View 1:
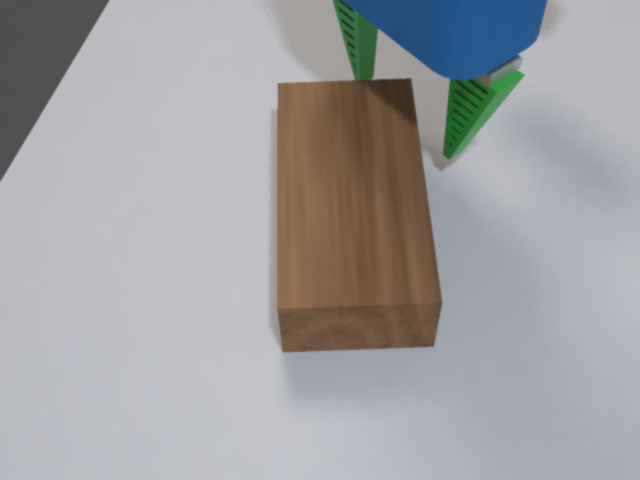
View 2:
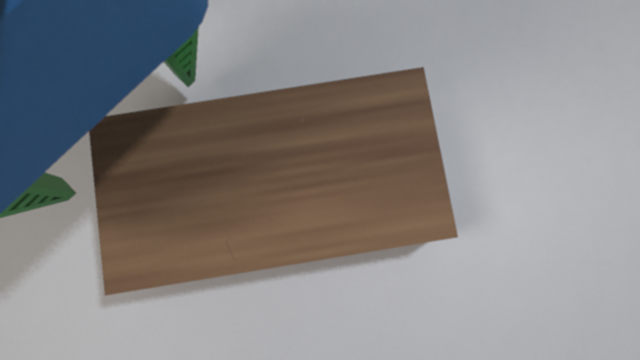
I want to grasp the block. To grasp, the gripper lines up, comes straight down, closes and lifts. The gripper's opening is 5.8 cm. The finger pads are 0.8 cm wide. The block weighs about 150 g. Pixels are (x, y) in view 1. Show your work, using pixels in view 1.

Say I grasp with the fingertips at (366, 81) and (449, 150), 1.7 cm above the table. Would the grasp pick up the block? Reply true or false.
Way in: clear.
The fingers overlap it by 1.7 cm from their tips.
They meet a corner or a slope.
That's too steep for friction to hold.
Answer: false
